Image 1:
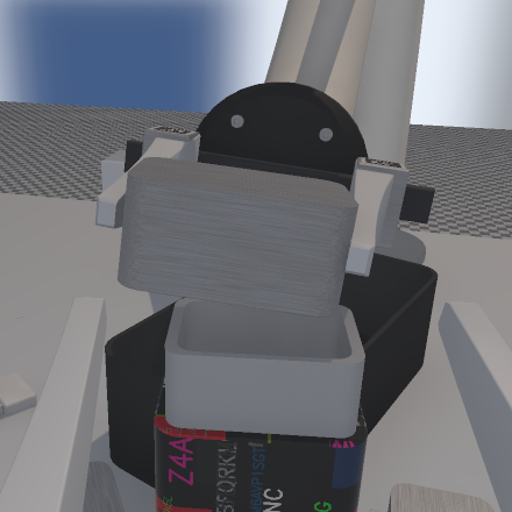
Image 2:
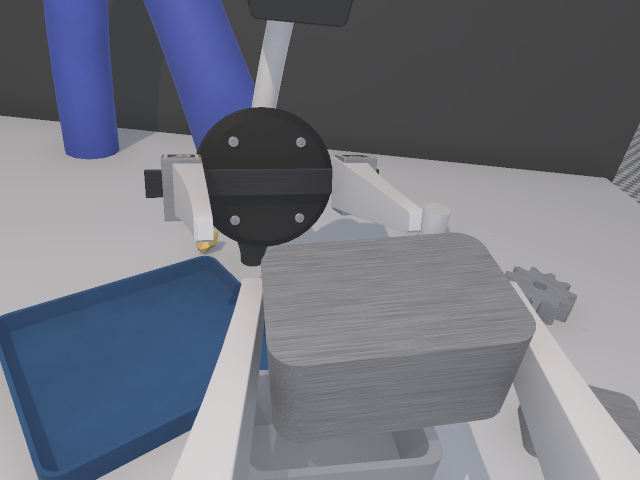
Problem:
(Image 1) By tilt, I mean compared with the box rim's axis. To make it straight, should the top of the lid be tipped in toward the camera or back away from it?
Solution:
It should be tipped 6.0 degrees in toward the camera.

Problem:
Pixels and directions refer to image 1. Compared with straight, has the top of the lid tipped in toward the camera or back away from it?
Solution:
It has tipped 6.0 degrees back away from the camera.

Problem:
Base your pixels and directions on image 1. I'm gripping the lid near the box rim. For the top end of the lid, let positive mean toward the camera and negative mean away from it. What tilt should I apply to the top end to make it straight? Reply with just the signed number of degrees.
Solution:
6.0

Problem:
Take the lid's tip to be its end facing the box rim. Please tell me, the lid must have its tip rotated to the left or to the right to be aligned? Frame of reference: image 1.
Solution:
To the right.

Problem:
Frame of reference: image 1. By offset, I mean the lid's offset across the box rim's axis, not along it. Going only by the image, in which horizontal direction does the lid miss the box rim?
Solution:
Leftward

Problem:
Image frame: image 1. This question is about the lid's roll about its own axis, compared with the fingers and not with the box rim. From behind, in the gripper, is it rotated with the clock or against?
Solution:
against

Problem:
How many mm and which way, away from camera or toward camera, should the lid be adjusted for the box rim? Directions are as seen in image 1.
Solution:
2.0 mm away from the camera.

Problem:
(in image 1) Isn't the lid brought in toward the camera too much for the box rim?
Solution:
Yes
